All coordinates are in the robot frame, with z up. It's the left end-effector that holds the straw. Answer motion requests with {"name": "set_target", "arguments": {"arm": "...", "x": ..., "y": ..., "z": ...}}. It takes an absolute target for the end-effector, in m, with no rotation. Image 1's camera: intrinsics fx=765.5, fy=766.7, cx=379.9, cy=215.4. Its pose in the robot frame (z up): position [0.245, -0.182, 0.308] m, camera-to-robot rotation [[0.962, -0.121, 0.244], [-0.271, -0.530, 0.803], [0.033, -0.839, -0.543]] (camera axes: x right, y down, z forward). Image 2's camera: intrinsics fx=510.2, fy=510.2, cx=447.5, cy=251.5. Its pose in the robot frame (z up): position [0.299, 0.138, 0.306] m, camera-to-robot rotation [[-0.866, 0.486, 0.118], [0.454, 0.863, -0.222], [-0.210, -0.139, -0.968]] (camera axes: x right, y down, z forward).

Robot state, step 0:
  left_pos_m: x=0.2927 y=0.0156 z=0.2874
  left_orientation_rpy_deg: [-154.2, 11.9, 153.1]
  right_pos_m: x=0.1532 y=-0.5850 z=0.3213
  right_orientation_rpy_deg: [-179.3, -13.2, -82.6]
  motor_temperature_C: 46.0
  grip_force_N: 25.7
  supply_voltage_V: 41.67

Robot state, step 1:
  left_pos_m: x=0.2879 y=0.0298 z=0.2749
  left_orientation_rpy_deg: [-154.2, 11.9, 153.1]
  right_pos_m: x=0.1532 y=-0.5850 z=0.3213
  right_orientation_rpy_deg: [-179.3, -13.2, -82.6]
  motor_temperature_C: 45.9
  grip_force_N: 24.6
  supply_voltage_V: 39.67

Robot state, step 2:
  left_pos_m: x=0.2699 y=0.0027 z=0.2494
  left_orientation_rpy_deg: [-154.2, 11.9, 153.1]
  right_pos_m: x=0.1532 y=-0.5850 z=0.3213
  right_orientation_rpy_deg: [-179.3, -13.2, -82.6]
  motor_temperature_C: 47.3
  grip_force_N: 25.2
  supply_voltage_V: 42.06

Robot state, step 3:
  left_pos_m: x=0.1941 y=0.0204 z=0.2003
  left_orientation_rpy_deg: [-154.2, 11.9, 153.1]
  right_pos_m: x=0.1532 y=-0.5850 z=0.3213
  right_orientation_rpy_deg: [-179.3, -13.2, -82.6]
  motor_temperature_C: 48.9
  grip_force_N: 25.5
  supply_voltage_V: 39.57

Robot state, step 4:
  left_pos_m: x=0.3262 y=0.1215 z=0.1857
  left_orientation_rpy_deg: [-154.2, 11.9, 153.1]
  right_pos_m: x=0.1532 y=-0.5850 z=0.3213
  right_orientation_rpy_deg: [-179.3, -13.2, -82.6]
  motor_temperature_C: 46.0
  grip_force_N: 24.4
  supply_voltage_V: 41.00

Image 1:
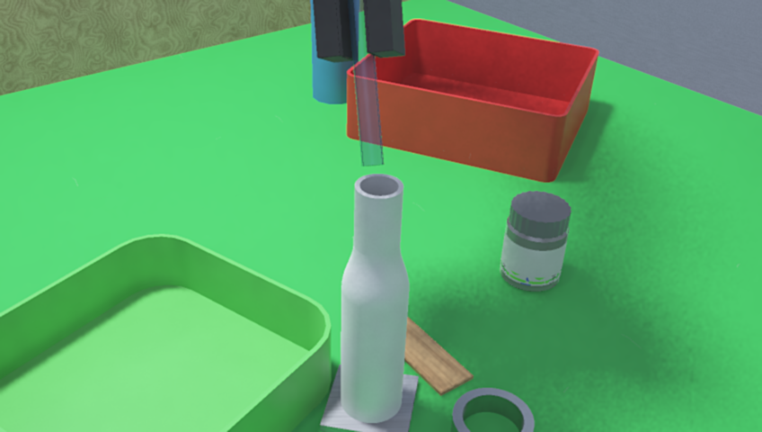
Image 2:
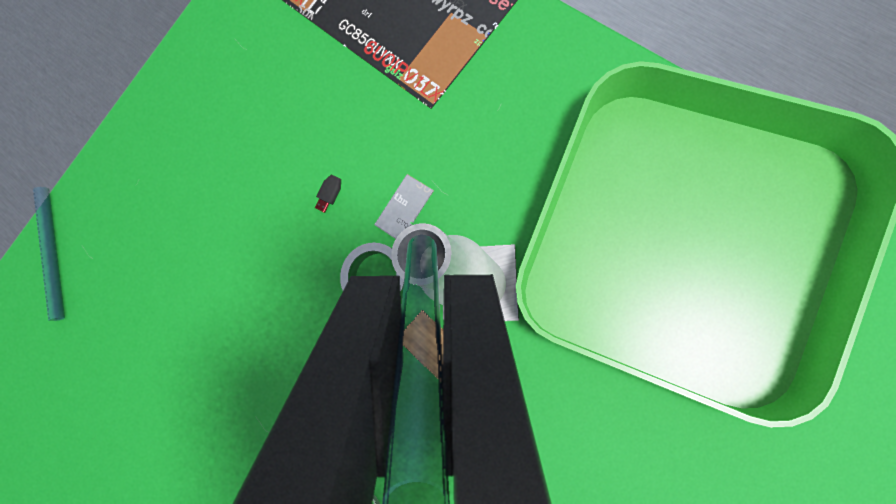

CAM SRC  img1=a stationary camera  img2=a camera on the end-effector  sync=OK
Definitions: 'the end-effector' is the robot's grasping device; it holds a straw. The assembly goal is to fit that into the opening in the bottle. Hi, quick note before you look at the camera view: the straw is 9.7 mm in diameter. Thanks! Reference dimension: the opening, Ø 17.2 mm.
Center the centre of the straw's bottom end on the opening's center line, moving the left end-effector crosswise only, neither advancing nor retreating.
{"name": "set_target", "arguments": {"arm": "left", "x": 0.3290, "y": 0.1204, "z": 0.1857}}
